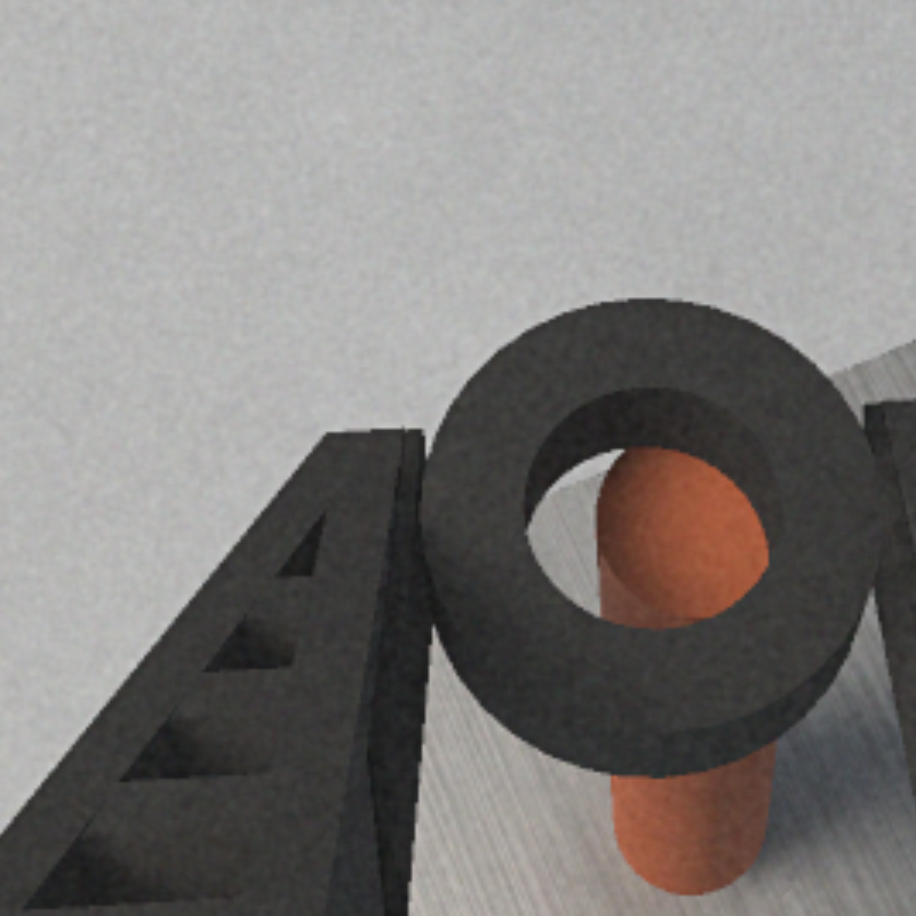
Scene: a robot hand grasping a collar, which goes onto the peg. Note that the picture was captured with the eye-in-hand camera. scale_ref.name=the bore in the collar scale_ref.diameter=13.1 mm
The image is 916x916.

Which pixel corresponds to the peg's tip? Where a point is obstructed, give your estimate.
(700,516)
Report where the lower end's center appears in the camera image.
(646,560)
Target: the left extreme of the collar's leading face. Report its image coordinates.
(425,554)
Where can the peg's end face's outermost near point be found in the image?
(699,617)
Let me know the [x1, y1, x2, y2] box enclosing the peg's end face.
[595, 419, 805, 617]
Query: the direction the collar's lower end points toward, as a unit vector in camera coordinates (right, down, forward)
[-0.05, 0.54, 0.84]
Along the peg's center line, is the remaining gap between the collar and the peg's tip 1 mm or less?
Yes
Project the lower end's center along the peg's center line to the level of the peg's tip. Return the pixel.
(646,566)
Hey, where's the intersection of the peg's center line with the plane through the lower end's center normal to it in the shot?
(700,511)
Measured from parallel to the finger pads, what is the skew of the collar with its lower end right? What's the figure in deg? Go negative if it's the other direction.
-4
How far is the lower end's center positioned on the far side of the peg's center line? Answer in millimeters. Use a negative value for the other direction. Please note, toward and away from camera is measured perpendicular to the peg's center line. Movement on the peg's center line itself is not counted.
-2.8
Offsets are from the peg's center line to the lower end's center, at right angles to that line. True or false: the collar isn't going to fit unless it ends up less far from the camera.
False
